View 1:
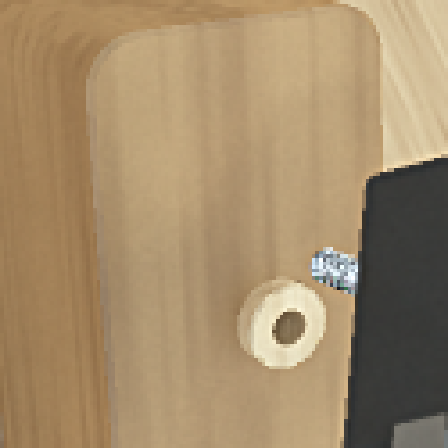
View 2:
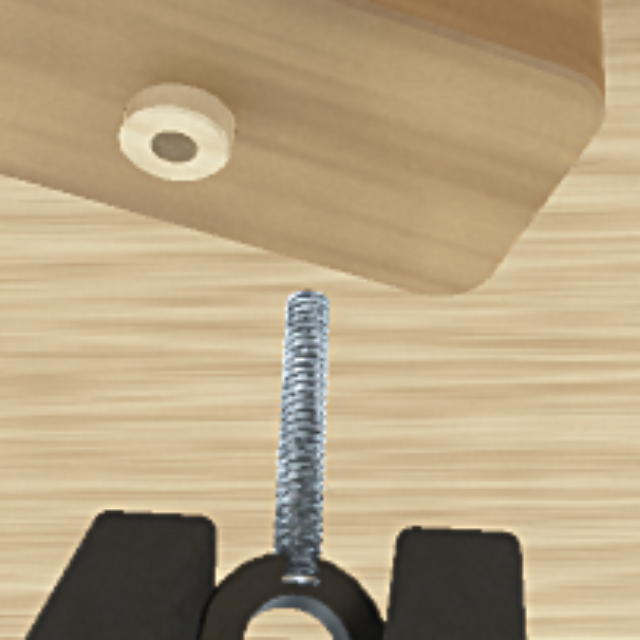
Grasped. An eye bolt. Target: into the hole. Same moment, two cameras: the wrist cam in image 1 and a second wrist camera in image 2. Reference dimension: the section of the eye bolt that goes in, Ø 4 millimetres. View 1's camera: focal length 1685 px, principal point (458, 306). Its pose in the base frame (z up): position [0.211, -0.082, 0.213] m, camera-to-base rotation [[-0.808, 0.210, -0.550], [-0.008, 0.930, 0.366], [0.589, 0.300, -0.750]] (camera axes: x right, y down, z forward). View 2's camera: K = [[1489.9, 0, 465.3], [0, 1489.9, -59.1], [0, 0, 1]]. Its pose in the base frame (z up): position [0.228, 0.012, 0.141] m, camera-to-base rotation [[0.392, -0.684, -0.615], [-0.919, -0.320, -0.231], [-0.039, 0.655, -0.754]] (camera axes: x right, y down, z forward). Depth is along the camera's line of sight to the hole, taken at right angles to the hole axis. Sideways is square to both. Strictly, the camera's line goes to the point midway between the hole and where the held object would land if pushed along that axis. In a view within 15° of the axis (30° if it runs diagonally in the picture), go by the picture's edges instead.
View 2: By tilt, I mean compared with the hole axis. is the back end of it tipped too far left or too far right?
right
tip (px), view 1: (323, 265)
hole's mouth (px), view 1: (289, 328)
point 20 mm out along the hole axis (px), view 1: (378, 381)
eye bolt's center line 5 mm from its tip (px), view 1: (347, 274)
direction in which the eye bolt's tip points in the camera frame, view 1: [-0.59, -0.22, 0.78]
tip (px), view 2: (308, 300)
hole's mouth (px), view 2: (174, 147)
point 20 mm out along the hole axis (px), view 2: (132, 319)
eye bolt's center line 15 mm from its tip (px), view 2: (301, 455)
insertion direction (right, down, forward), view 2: [0.04, -0.66, 0.75]
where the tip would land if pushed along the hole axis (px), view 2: (328, 159)
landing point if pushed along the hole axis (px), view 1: (250, 226)
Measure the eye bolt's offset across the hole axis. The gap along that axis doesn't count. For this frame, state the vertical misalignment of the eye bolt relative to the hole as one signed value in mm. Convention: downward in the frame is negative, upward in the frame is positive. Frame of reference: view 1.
+8.5 mm
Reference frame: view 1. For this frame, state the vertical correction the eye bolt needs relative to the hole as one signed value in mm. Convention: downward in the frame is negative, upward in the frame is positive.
-8.5 mm
